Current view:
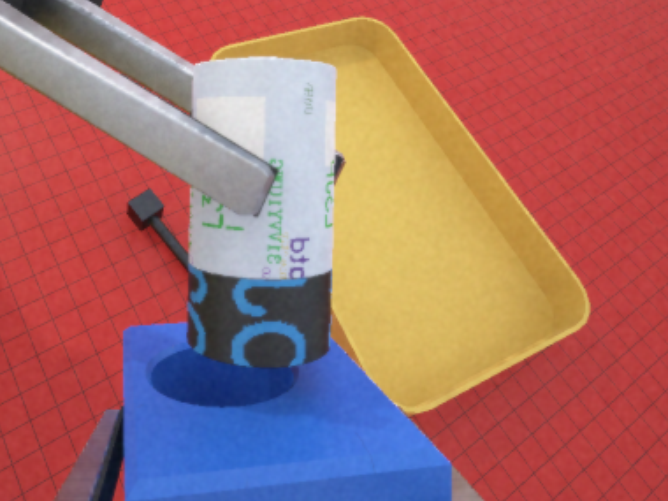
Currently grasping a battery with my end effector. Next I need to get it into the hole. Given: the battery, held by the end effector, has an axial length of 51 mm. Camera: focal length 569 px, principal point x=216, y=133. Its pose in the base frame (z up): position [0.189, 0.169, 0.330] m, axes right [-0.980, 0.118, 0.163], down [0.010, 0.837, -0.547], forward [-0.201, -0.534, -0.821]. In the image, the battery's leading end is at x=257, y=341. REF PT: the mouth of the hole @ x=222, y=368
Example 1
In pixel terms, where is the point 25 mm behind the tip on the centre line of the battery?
x=260, y=203

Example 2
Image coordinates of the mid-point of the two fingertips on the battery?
x=304, y=185

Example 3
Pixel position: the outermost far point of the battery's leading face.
x=255, y=319

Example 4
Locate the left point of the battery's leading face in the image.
x=186, y=338

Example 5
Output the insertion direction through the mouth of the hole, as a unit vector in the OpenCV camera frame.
[0.00, 1.00, 0.03]

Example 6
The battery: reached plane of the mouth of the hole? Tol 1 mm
no

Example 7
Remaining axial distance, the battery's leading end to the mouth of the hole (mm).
6.9 mm

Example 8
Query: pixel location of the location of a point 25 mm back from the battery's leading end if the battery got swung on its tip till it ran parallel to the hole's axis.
x=257, y=204

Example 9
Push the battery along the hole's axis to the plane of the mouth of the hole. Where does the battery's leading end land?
x=257, y=378

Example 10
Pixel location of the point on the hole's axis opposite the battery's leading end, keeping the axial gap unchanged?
x=221, y=332

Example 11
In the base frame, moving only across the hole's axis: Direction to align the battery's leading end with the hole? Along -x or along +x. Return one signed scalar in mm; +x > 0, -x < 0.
5.5

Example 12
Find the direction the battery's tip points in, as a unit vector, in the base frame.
[0.04, 0.84, -0.54]

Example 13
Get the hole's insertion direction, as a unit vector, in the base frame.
[0.00, 0.82, -0.57]

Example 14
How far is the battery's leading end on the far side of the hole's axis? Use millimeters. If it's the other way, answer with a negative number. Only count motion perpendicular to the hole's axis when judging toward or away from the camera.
-4.0

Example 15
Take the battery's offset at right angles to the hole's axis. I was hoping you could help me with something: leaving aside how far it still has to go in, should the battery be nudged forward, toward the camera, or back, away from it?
back

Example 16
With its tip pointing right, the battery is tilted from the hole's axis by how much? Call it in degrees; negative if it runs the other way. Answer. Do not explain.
-1

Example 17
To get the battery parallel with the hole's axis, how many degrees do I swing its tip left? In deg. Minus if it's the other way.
-1

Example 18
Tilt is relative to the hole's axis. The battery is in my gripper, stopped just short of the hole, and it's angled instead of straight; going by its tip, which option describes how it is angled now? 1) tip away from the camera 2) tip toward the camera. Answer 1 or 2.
2

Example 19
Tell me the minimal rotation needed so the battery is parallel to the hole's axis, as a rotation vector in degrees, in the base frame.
[-2, 1, 2]
